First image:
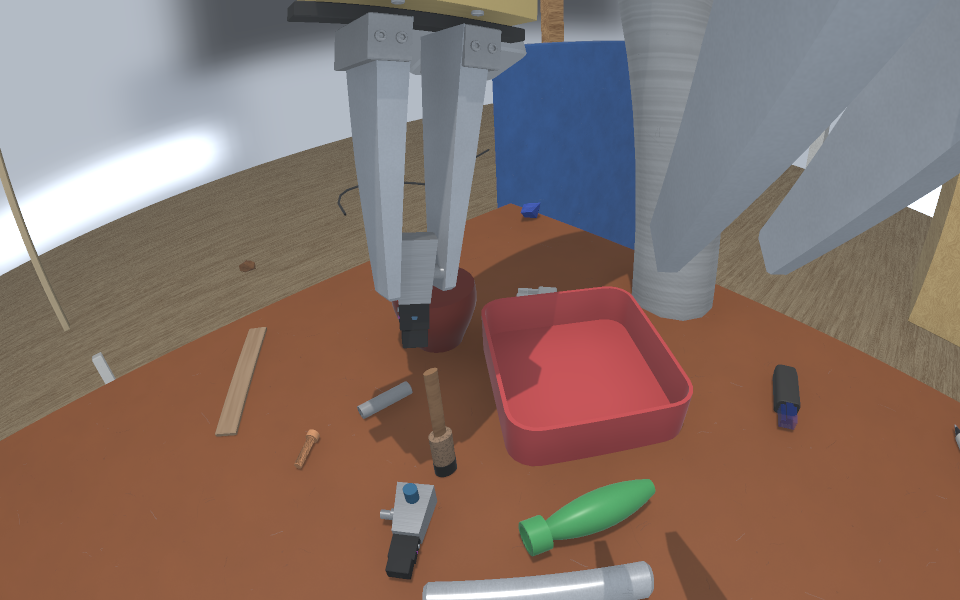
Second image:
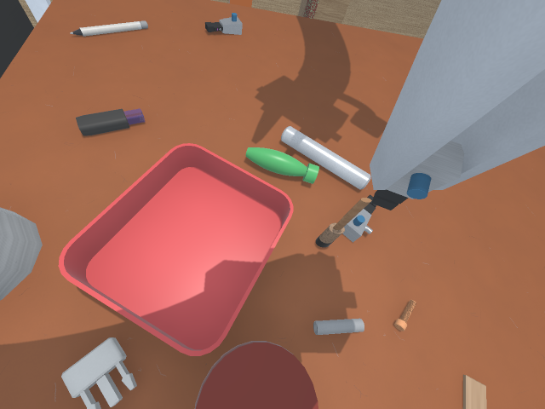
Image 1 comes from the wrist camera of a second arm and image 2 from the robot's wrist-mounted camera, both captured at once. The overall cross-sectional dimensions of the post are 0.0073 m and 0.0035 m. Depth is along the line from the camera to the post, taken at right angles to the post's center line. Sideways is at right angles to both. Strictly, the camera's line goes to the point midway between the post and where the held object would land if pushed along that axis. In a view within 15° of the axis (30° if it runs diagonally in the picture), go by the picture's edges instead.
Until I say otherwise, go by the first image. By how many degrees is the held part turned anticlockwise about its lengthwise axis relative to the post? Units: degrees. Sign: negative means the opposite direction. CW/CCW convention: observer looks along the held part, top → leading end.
-23.9
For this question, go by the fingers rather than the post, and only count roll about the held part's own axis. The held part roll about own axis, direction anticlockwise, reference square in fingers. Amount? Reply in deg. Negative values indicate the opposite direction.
-23.7
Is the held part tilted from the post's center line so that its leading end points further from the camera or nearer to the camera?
nearer
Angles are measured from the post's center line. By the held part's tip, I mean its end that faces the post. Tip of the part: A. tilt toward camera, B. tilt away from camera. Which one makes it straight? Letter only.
B
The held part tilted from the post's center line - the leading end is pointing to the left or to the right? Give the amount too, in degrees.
left, 6.8 deg
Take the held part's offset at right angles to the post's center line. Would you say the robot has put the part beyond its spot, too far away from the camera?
Yes
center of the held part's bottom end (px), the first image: (414, 344)
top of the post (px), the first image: (430, 371)
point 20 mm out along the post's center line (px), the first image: (425, 336)
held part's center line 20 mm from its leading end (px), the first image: (413, 302)
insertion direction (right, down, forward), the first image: [0.05, 0.83, 0.55]
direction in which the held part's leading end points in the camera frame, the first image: [-0.03, 0.94, 0.34]
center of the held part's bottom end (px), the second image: (382, 201)
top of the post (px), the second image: (366, 199)
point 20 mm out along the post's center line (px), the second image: (384, 181)
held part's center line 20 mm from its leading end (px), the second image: (399, 186)
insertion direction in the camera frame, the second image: [-0.20, 0.49, 0.85]
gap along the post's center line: 11.8 mm
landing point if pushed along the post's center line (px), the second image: (371, 211)
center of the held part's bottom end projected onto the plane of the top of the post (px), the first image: (418, 364)
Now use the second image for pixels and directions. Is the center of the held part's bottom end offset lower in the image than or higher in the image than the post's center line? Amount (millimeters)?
lower, 7.1 mm
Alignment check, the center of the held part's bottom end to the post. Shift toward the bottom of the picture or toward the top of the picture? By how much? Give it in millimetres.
up, 7.1 mm
